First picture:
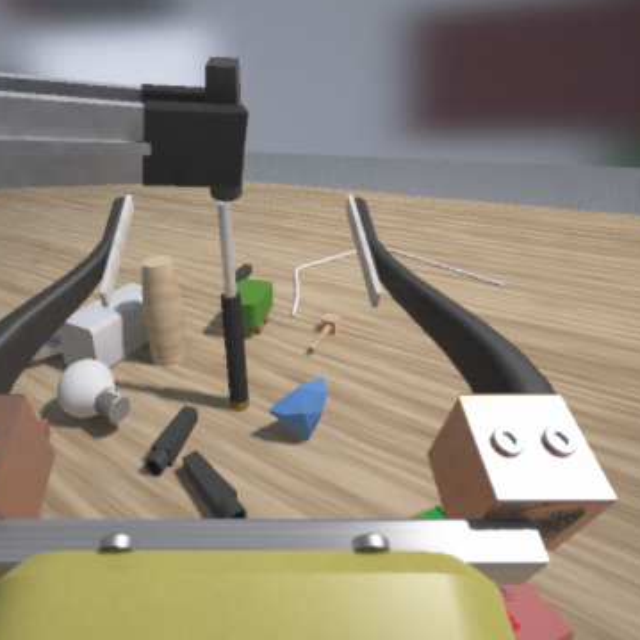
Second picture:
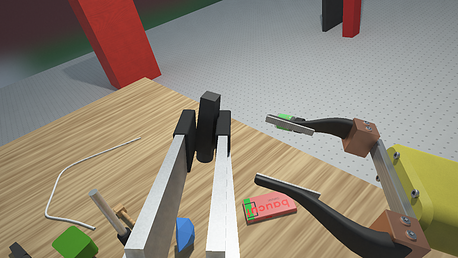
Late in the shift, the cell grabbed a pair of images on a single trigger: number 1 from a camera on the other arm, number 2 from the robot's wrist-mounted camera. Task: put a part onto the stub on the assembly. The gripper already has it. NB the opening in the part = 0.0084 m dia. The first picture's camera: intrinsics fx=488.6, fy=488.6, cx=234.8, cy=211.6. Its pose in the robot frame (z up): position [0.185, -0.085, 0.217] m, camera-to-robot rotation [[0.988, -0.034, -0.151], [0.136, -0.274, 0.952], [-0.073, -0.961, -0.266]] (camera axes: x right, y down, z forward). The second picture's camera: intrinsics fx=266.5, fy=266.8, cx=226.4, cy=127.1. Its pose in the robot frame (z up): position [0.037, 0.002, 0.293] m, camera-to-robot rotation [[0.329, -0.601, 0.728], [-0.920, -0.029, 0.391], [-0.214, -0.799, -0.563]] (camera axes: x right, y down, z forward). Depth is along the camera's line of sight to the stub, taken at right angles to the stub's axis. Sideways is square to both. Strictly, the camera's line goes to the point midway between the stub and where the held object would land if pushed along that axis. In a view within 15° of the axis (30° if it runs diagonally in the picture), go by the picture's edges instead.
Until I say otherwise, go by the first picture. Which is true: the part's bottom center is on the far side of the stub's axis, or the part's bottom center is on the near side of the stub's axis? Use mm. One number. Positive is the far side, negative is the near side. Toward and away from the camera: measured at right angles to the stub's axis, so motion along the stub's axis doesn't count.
-110.8

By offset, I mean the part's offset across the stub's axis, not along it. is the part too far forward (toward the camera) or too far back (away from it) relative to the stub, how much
too far forward, 110.8 mm

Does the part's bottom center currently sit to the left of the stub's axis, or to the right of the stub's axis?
Right

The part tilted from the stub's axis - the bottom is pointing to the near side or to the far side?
Far side

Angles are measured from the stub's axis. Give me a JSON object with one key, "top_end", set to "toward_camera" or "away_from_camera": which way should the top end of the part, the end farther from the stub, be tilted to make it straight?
{"top_end": "away_from_camera"}

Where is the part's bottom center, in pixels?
(226, 193)

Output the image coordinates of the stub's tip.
(223, 202)

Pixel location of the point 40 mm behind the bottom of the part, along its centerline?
(223, 89)

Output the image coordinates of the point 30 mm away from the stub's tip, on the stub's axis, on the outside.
(218, 153)

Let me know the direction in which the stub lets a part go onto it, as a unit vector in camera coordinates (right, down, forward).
[0.07, 0.96, 0.27]

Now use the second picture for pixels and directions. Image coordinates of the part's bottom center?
(204, 157)

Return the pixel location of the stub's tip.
(92, 192)

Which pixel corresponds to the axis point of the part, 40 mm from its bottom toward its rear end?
(209, 108)

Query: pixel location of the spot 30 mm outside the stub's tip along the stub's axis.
(74, 167)

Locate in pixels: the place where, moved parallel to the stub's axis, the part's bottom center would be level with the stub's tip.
(215, 187)

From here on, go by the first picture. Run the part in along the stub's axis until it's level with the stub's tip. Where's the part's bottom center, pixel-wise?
(232, 272)
